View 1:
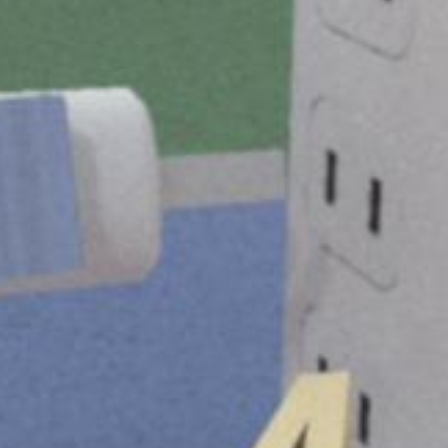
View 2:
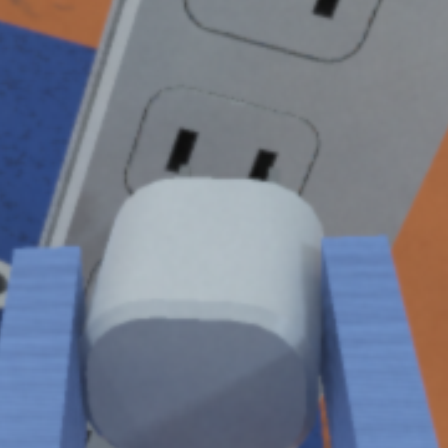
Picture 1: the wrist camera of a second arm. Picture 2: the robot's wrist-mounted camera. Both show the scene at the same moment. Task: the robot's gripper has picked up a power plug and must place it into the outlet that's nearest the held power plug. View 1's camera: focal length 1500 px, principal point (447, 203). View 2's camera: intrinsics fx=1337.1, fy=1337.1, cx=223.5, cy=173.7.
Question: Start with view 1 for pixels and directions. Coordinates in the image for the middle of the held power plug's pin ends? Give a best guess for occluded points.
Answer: (270, 174)
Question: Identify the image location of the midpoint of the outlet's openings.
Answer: (352, 191)
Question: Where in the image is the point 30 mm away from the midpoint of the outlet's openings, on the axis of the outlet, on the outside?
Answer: (141, 220)
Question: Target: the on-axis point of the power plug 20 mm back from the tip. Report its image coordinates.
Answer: (117, 185)
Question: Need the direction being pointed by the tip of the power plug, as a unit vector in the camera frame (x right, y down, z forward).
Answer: [0.91, -0.08, 0.41]
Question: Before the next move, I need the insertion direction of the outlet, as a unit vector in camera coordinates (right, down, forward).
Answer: [0.85, -0.12, 0.51]
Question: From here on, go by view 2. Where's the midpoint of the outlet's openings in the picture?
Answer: (221, 161)
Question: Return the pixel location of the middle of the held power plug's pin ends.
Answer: (230, 184)
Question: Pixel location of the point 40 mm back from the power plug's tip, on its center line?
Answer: (202, 352)
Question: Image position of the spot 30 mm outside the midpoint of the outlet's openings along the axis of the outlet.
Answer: (227, 278)
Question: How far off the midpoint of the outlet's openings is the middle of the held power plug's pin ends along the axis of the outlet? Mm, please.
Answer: 12 mm
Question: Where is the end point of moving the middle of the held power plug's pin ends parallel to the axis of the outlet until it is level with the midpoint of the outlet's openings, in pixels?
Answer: (227, 140)
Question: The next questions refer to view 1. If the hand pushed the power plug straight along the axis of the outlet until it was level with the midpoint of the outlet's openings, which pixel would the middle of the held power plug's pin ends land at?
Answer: (352, 164)
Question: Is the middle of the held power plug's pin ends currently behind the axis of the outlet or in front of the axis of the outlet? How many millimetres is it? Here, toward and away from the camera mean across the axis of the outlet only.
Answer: in front, 1 mm
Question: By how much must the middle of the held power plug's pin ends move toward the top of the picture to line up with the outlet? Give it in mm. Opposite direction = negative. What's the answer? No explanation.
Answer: -4
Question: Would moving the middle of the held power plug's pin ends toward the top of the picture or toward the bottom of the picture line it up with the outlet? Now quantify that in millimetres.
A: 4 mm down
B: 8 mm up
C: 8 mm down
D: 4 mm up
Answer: A
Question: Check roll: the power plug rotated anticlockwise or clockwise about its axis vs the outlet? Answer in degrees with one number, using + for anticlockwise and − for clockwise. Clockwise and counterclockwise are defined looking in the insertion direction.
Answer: 19
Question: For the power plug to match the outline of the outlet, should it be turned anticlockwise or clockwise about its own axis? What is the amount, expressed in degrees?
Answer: clockwise, 19°
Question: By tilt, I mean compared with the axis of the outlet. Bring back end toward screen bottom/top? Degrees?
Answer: Toward screen bottom, 3°
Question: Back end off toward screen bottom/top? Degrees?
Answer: Toward screen top, 3°
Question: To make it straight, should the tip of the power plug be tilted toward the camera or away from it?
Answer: The tip should be tilted 7° away from the camera.
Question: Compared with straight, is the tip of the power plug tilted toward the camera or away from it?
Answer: The tip is tilted 7° toward the camera.
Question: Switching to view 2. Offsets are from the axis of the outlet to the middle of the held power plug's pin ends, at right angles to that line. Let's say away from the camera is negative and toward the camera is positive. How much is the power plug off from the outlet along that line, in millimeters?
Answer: +4 mm
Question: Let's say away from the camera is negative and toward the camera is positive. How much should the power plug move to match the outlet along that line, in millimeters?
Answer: -4 mm
